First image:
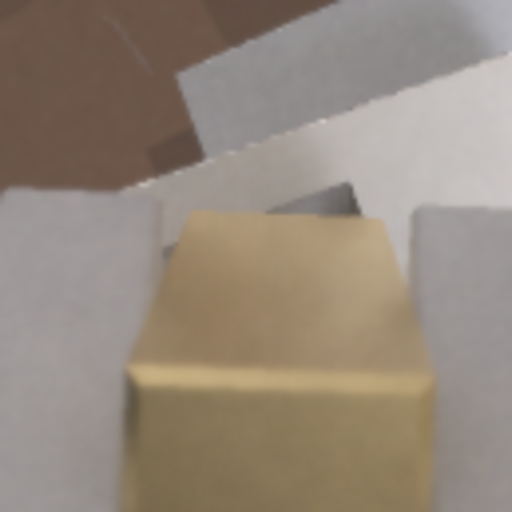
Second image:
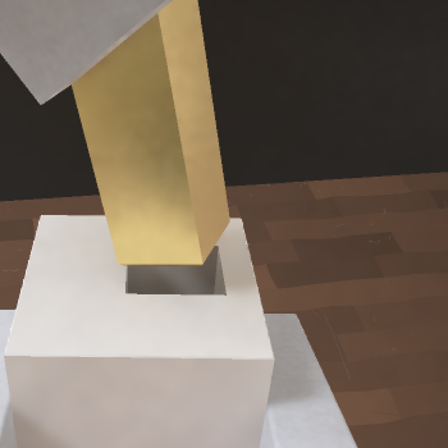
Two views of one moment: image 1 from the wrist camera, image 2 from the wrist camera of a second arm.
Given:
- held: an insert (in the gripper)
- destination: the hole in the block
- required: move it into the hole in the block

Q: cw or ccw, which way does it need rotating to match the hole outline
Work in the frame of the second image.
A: ccw
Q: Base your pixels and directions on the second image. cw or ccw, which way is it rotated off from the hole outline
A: cw
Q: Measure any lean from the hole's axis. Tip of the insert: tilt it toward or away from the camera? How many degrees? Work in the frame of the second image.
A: Away, 3°
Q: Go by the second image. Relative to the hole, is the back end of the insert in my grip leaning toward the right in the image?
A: No
